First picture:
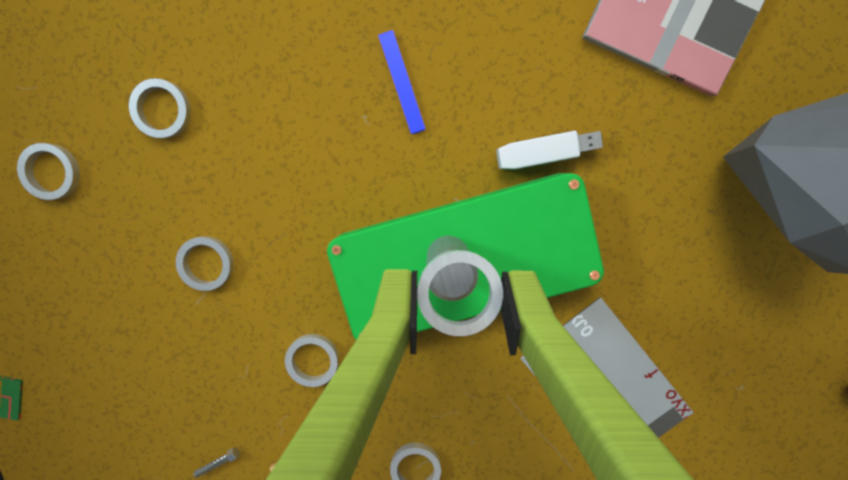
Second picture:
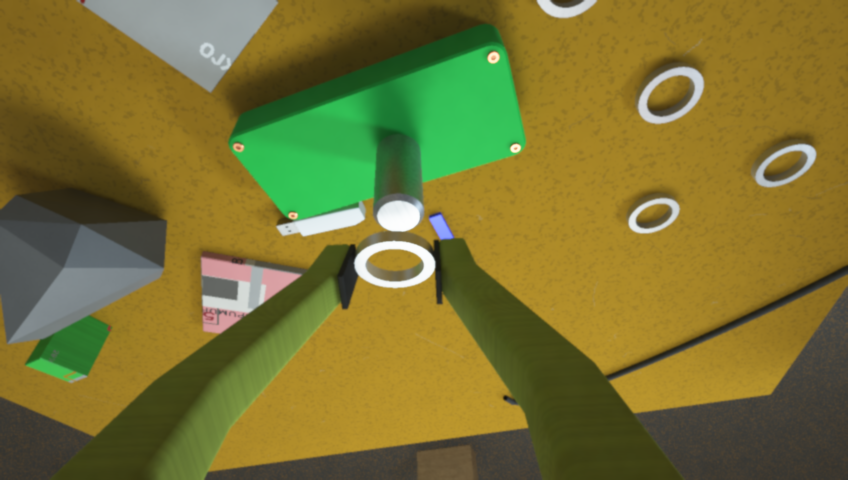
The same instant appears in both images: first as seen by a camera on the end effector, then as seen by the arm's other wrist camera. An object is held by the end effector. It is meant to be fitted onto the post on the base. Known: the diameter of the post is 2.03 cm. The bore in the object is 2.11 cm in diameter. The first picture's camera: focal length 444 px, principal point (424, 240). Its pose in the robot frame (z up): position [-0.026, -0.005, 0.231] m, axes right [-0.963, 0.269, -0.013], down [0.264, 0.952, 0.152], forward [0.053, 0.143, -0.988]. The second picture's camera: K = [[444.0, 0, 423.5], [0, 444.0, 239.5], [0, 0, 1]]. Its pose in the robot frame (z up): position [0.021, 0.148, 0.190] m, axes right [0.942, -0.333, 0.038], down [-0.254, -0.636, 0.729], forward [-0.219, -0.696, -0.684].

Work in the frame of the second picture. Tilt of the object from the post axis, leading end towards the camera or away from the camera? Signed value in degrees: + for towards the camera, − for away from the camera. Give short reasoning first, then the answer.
If it were straight, the object would be seen about 49° from end-on
It's seen about 54° from end-on
Its rear end leans 54 - 49 = 5° away from the camera, so its leading end points towards the camera
Answer: 5
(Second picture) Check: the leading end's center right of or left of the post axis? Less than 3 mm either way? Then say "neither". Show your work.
Leading end at (395, 254), post at (398, 216)
Gap along the axis ≈ 19.9 mm
Pushed straight on, it lands at (395, 216)
Its miss has a component of 3.1 px left
Scale that way ≈ 2.55 px/mm
Offset = 3.1 / 2.55 = 1.2 mm
Answer: neither
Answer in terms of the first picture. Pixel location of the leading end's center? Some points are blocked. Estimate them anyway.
(458, 291)
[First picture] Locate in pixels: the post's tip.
(452, 277)
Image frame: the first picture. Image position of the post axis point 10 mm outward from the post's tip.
(453, 283)
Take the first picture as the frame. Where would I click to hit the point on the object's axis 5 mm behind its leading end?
(460, 293)
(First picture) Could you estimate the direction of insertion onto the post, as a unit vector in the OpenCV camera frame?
[0.01, -0.15, 0.99]
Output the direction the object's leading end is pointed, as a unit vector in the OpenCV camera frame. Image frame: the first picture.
[0.00, -0.06, 1.00]
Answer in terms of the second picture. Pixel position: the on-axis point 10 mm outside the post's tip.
(398, 234)
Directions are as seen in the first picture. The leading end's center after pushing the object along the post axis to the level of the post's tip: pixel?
(455, 277)
